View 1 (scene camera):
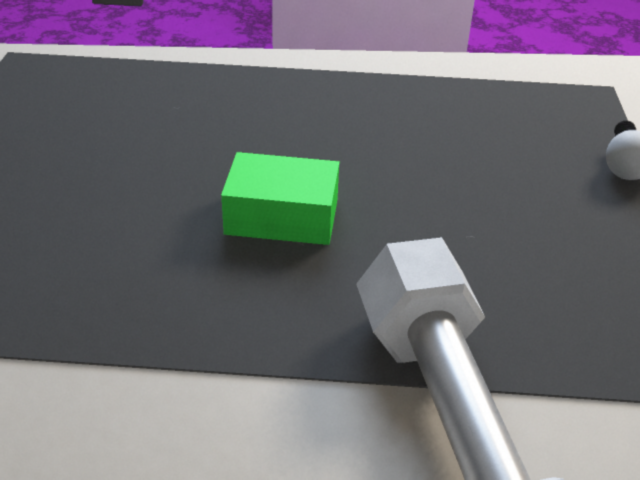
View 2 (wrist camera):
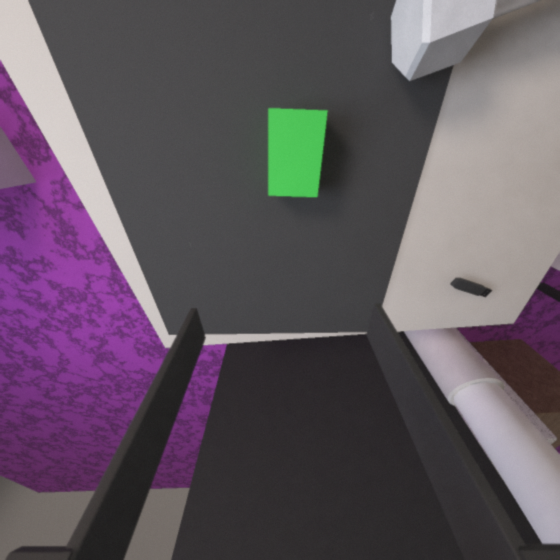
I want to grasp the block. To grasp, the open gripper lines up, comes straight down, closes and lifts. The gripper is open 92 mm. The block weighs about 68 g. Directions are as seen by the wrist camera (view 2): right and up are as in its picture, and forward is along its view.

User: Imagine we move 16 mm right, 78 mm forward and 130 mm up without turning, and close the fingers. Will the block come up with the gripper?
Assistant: Yes

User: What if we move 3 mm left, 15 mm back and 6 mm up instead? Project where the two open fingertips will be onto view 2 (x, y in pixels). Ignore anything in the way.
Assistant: (185, 317) and (377, 312)

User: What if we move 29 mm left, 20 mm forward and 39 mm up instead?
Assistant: (168, 256) and (311, 252)

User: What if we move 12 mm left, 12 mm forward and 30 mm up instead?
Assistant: (189, 269) and (340, 265)

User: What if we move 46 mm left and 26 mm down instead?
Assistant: (119, 369) and (285, 366)

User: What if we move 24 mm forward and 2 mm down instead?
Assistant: (215, 318) and (354, 315)

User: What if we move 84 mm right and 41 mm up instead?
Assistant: (353, 248) and (523, 243)

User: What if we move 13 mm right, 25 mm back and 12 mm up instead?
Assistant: (212, 306) and (424, 301)

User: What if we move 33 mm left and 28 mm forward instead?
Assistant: (168, 314) and (303, 311)
